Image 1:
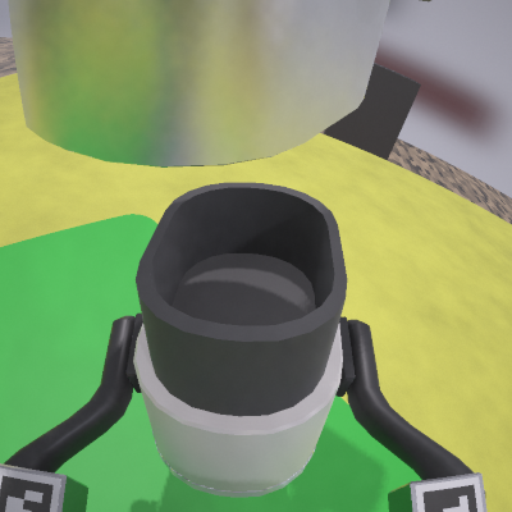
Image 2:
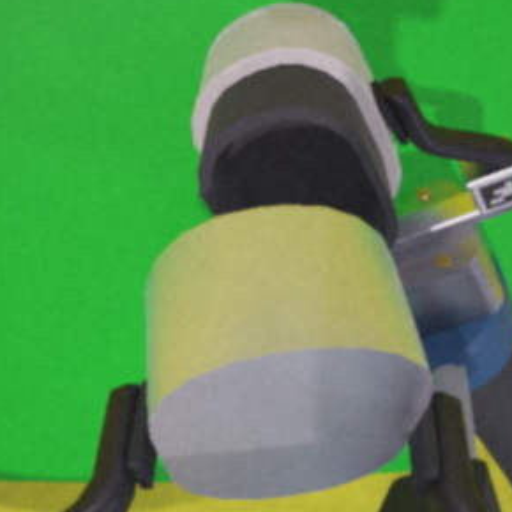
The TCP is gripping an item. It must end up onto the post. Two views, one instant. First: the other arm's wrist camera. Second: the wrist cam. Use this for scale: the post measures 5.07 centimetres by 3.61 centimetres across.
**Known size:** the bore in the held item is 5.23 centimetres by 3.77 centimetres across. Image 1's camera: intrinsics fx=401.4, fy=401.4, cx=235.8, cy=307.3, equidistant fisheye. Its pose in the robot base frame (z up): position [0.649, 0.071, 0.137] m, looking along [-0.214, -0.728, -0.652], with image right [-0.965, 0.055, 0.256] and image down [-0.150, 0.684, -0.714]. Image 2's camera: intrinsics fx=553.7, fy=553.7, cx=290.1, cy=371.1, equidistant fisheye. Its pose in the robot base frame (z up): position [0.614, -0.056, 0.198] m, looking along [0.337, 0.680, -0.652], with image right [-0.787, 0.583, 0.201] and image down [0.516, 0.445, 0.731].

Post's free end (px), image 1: (246, 239)
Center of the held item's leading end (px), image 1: (209, 81)
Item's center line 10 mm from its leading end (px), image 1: (214, 20)
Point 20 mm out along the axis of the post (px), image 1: (251, 137)
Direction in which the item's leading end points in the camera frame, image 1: [-0.10, 0.63, 0.77]
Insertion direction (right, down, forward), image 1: [-0.02, 0.73, 0.68]
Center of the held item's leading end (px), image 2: (271, 320)
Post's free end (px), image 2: (302, 208)
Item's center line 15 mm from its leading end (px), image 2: (282, 392)
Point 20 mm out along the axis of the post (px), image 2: (305, 274)
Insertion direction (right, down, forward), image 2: [-0.01, -0.83, 0.55]
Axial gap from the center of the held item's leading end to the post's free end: 29.1 mm
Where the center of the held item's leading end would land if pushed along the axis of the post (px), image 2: (272, 216)
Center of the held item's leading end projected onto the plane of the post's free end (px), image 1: (210, 235)
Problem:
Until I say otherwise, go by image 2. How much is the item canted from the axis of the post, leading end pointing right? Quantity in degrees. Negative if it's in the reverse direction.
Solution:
-8
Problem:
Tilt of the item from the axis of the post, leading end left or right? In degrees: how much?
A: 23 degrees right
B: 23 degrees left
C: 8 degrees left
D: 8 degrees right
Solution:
C
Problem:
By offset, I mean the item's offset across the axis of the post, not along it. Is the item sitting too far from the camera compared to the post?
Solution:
Yes
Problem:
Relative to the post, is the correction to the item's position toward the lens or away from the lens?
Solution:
Toward the lens
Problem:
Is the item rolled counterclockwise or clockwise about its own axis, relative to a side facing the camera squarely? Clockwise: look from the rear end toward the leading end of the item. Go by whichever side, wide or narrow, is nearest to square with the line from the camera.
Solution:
Clockwise
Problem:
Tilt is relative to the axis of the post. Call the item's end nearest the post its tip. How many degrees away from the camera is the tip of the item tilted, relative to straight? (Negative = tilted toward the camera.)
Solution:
-4°
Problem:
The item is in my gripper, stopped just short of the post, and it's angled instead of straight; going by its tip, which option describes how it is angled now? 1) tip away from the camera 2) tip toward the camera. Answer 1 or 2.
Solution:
2
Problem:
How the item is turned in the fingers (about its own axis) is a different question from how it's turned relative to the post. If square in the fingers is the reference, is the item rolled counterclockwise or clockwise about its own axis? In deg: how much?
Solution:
0 degrees
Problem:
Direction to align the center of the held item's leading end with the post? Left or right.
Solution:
Right
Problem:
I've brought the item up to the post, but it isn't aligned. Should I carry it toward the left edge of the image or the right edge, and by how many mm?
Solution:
The right edge, 6.5 mm
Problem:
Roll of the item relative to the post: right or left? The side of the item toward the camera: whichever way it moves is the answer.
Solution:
Right
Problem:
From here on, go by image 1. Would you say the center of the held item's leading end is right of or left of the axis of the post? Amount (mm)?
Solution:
Left, 6.8 mm
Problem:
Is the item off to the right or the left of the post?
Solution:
It's off to the left.
